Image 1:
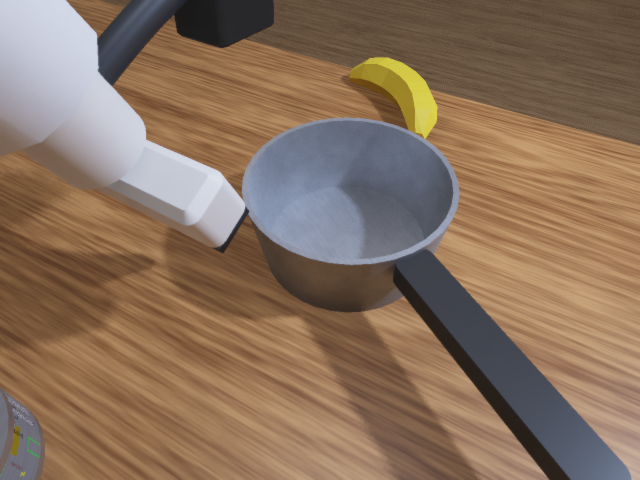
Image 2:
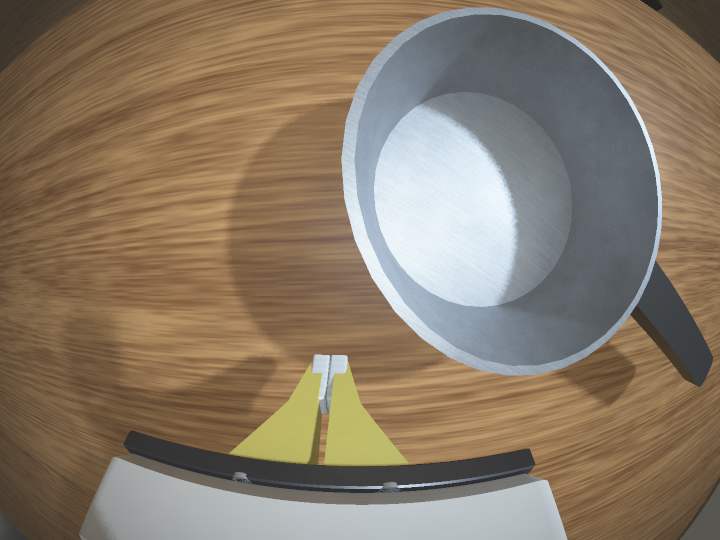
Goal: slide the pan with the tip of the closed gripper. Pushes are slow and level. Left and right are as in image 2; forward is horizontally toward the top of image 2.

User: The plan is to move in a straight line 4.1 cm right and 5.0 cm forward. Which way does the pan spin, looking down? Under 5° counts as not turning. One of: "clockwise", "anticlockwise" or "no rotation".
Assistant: clockwise
